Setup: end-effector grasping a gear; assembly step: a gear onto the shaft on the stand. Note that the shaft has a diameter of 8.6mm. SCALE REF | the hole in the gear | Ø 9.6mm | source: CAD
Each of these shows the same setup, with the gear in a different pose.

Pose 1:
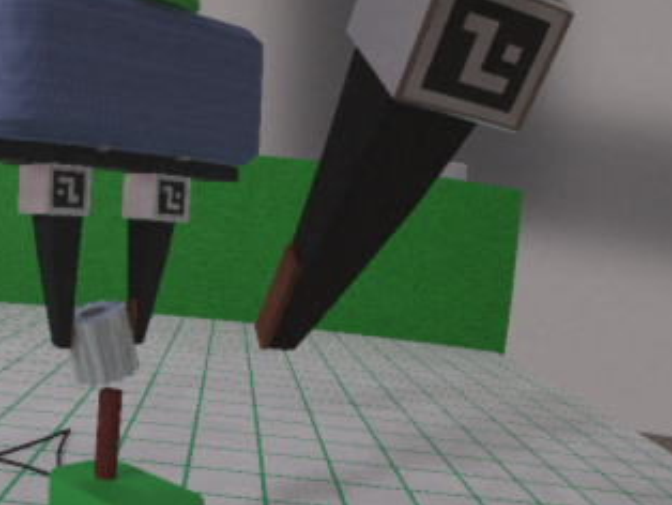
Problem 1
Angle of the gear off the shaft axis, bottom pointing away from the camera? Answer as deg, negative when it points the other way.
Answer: 12.0
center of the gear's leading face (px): [107, 372]
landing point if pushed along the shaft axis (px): [106, 388]

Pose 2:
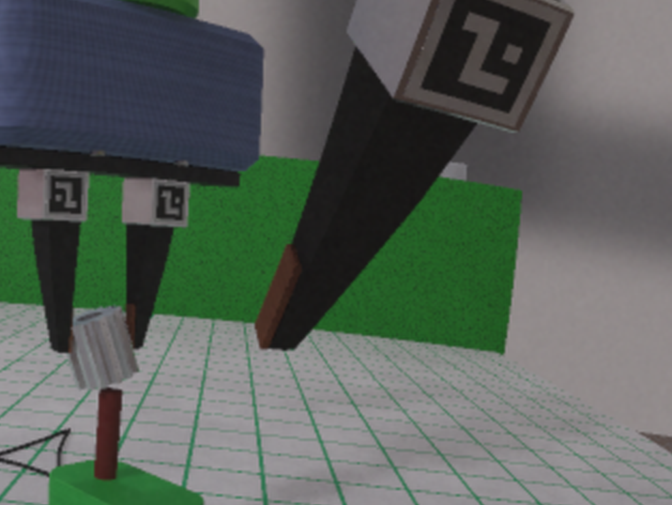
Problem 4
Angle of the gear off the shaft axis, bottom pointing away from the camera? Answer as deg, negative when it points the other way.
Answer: 4.9
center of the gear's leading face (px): [107, 377]
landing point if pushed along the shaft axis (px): [107, 389]

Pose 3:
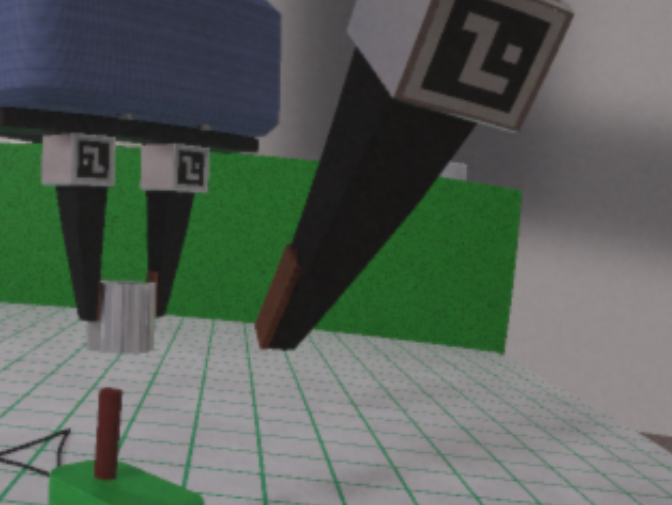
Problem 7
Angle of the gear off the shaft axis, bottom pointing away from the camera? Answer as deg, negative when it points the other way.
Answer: -1.3
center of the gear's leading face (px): [120, 348]
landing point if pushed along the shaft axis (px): [117, 392]

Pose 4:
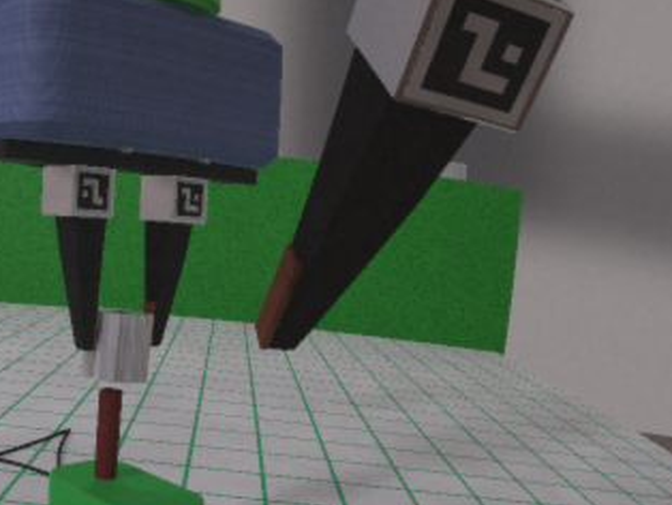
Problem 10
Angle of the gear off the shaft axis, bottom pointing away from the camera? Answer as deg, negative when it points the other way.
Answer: -1.6
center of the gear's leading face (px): [113, 377]
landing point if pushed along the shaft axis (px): [113, 391]

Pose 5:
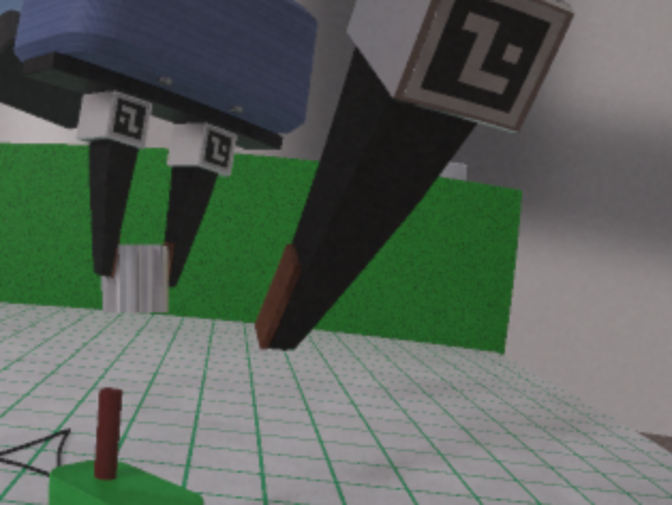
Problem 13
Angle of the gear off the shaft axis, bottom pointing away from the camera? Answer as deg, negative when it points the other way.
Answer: -5.1
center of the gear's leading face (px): [135, 311]
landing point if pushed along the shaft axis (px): [130, 388]

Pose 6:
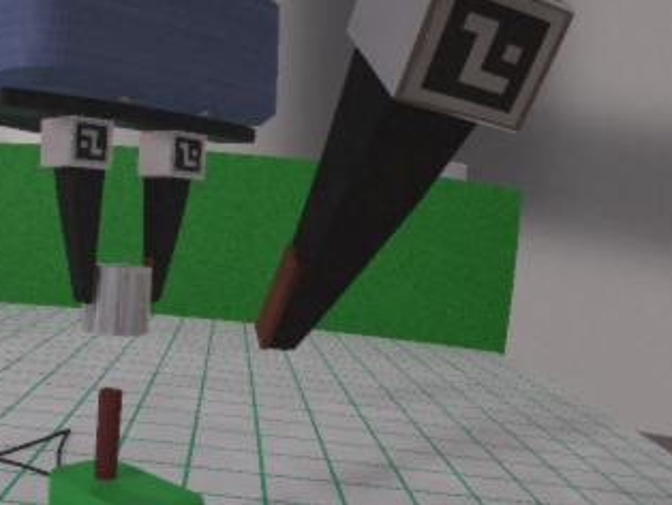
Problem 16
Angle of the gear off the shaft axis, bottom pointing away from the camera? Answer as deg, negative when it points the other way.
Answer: 0.0
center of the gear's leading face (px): [114, 331]
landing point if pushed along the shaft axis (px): [110, 390]

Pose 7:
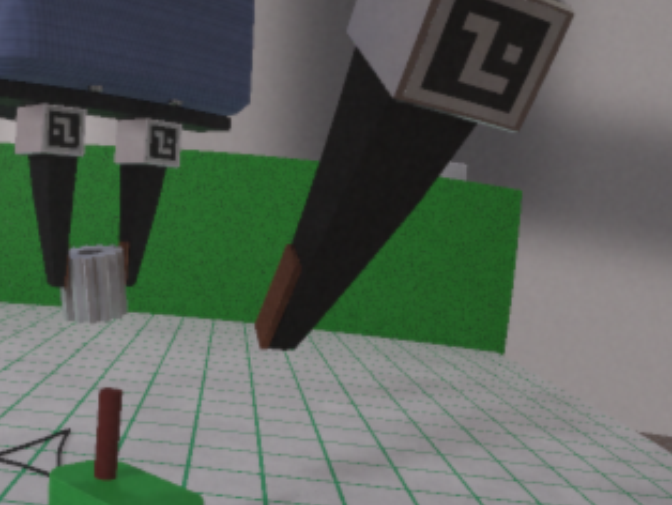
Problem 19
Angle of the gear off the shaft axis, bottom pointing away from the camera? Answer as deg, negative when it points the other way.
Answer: 9.2
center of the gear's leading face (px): [95, 314]
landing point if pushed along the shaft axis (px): [91, 383]

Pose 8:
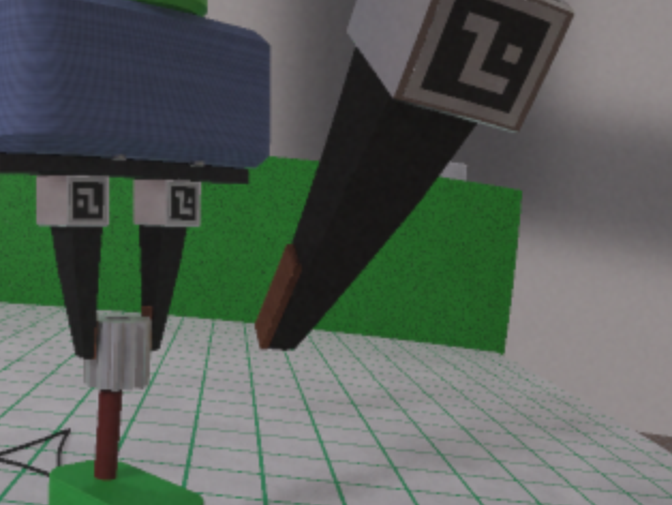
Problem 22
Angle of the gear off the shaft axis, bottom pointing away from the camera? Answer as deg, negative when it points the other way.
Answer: 1.0
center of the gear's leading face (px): [116, 383]
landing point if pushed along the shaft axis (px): [115, 391]
